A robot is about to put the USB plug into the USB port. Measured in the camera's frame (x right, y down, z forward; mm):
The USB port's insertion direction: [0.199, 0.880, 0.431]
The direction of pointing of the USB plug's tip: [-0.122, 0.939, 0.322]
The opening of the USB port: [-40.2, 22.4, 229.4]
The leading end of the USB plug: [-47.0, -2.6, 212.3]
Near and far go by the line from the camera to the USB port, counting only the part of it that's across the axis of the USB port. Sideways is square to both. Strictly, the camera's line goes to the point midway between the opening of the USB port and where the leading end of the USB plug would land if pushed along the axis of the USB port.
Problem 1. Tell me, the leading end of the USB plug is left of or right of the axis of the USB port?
Left
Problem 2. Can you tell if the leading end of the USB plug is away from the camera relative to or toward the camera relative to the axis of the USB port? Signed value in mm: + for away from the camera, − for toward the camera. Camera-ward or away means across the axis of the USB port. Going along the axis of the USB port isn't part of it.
-4
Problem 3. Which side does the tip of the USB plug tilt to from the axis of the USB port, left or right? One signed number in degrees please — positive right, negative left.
-20
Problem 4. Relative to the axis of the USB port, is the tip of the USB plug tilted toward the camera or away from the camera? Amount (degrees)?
Toward, 1°
